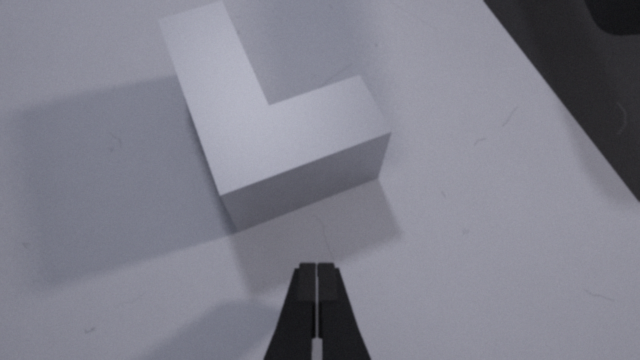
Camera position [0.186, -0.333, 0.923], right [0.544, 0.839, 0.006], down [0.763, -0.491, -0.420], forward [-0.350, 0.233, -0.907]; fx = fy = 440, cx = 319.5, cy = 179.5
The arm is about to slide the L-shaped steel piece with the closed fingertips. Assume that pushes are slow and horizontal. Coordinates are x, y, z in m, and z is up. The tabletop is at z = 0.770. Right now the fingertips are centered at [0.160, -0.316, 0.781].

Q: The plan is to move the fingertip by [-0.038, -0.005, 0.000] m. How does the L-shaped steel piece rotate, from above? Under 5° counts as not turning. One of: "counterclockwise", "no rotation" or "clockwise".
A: clockwise

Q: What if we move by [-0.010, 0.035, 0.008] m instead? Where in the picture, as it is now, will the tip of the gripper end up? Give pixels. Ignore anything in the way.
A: [388, 192]

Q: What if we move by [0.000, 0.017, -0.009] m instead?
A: [357, 258]
